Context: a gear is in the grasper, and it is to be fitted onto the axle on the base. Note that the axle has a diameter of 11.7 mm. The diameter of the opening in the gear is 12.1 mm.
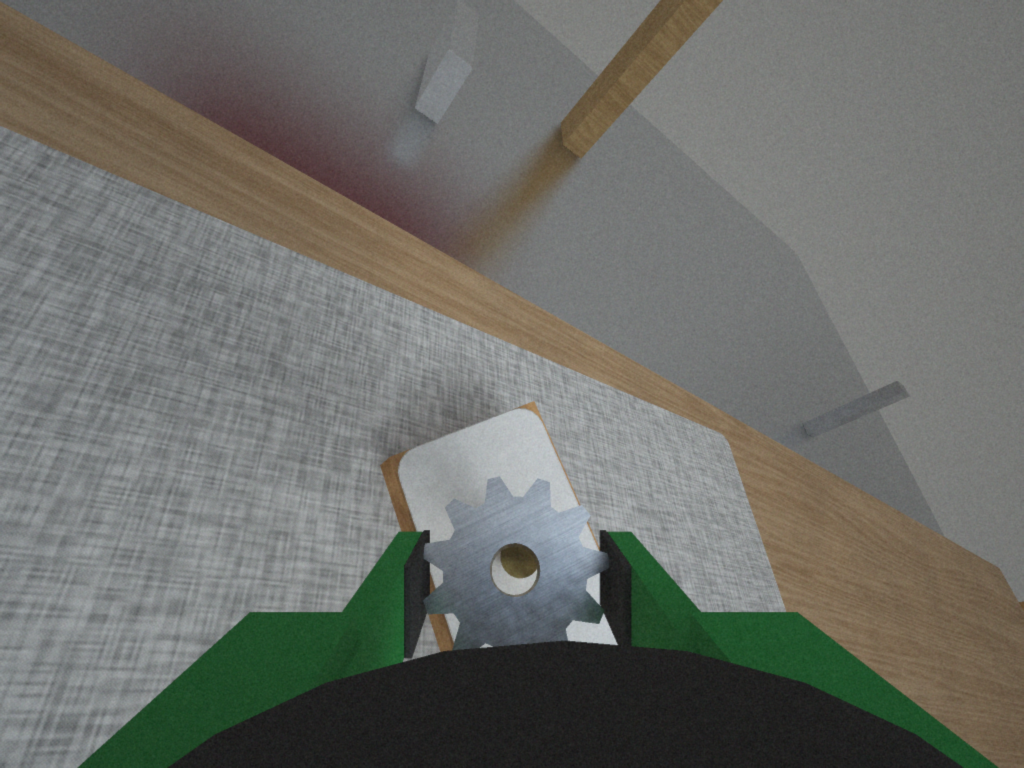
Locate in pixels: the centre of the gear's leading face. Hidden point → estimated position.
(514, 570)
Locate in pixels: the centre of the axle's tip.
(520, 557)
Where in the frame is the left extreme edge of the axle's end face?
(500, 557)
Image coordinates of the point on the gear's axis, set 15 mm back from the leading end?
(514, 569)
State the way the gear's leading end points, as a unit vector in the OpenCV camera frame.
[0.01, 0.35, 0.94]
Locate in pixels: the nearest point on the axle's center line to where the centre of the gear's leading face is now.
(521, 556)
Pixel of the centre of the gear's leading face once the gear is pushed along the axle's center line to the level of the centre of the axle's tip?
(513, 570)
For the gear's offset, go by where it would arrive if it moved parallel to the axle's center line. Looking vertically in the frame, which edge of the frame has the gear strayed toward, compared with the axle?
The bottom edge
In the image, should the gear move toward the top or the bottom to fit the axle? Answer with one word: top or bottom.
top
